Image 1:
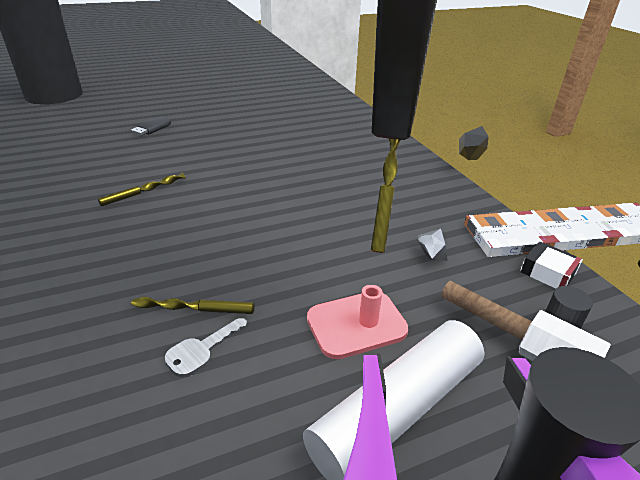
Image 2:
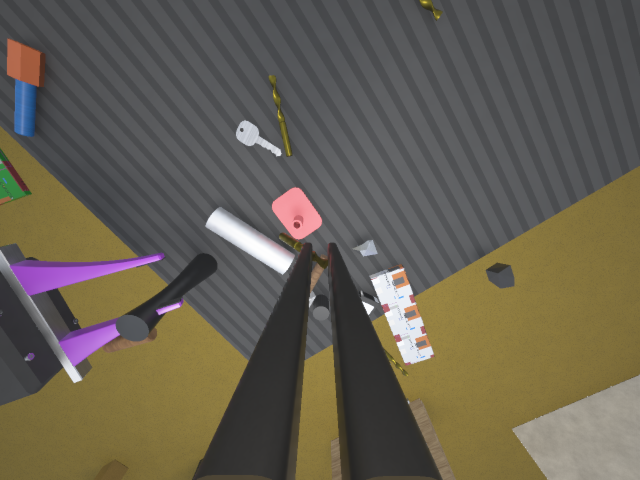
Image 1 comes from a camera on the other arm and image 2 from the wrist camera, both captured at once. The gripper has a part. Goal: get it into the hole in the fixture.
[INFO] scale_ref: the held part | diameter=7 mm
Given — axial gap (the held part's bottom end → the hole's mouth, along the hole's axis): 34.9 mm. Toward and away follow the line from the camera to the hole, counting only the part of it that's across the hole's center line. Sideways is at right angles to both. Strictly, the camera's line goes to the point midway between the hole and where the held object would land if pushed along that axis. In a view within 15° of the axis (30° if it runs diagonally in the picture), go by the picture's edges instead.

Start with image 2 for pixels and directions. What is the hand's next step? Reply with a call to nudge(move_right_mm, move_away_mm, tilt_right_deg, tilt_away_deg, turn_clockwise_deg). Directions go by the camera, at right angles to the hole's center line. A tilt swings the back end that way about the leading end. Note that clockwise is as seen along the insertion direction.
nudge(8.1, -4.8, -28, 15, 0)
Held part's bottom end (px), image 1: (377, 251)
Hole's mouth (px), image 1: (372, 291)
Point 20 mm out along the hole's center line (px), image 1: (375, 263)
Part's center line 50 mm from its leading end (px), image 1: (393, 148)
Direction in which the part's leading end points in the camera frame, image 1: [-0.14, 0.99, 0.09]
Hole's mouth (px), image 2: (296, 225)
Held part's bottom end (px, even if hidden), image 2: (282, 236)
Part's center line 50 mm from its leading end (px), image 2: (309, 253)
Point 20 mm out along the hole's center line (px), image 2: (294, 230)
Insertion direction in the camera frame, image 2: [0.00, -0.31, 0.95]
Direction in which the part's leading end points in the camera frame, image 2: [-0.52, -0.26, 0.81]
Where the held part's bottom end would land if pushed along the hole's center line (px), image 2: (287, 225)
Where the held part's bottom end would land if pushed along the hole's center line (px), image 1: (371, 303)
